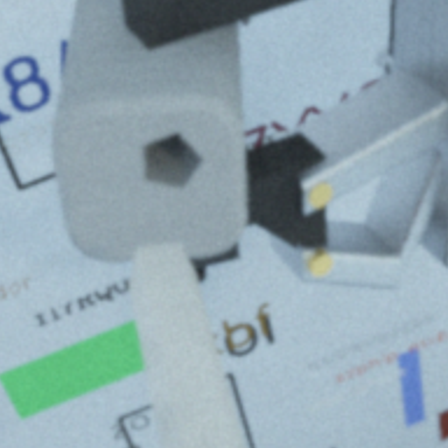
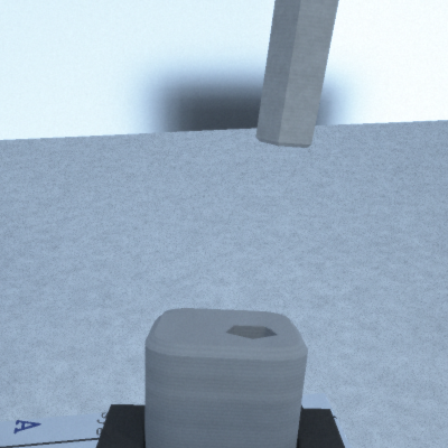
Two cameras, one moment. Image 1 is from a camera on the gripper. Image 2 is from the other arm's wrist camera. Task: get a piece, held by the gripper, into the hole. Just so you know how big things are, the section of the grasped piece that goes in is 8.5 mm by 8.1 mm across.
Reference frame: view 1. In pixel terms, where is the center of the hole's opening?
(170, 162)
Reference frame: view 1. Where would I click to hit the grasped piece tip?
(161, 268)
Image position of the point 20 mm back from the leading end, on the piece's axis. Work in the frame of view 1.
(184, 364)
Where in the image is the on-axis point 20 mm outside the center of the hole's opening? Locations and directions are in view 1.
(166, 244)
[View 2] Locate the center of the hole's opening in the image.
(251, 331)
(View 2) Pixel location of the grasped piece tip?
(284, 144)
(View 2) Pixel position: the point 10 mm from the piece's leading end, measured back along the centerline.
(297, 65)
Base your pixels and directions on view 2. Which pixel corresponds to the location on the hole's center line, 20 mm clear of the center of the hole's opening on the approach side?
(261, 207)
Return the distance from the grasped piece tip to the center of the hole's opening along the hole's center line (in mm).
29.1
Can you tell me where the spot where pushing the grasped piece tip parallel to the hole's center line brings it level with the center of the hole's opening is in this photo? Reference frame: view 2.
(267, 331)
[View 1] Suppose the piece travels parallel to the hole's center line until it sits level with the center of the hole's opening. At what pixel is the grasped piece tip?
(166, 144)
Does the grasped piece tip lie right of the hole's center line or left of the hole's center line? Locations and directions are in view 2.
Right
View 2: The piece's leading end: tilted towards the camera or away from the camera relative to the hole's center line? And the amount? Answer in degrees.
8.9° away
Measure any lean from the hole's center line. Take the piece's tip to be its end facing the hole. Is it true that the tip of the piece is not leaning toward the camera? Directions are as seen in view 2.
Yes
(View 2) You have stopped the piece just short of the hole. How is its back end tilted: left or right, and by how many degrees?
Right, 4.6°
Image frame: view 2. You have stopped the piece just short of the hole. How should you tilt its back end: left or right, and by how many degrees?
Left, 4.6°
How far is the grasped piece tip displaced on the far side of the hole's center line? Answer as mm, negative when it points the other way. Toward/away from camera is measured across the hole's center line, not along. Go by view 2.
0.6
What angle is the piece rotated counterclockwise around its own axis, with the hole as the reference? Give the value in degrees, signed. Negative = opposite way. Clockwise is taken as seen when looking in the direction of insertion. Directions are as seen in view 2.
-18.5
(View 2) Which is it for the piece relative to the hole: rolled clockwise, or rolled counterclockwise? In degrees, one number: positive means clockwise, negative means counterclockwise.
18.5
